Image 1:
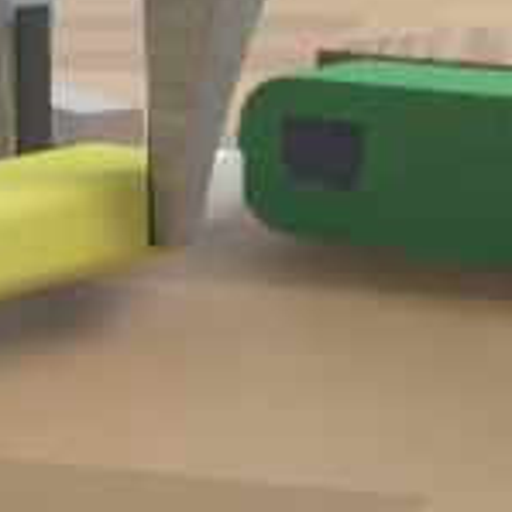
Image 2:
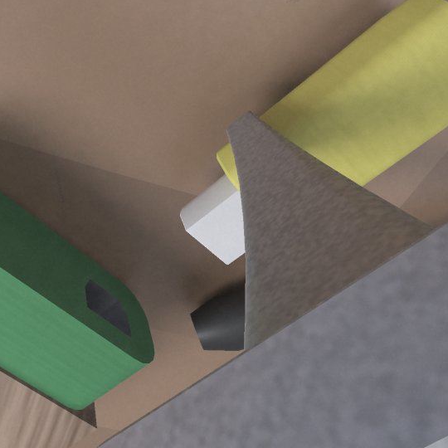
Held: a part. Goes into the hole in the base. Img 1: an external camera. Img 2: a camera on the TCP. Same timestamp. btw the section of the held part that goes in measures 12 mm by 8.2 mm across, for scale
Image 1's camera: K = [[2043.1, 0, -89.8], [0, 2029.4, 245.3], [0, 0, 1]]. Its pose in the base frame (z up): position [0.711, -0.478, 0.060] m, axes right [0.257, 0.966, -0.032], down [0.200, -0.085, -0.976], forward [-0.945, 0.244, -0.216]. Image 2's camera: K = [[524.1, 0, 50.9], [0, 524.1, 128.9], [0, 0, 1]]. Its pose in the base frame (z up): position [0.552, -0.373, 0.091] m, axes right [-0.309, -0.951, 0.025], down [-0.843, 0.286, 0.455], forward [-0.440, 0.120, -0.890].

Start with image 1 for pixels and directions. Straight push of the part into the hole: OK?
Yes. It's lined up and straight, so push it straight in.
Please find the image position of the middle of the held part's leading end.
x=204, y=180
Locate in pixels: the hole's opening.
x=322, y=152
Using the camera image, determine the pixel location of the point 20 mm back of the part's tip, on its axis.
x=95, y=205
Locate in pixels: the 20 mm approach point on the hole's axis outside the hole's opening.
x=226, y=175
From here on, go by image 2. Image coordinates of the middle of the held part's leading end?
x=200, y=234
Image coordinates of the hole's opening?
x=107, y=305
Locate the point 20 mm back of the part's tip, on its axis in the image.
x=288, y=167
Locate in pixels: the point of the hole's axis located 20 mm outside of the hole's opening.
x=182, y=248
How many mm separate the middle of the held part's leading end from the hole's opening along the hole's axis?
25 mm
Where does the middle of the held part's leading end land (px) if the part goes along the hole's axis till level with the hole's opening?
x=106, y=305
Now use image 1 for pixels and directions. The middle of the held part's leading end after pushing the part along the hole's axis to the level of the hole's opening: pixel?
x=323, y=152
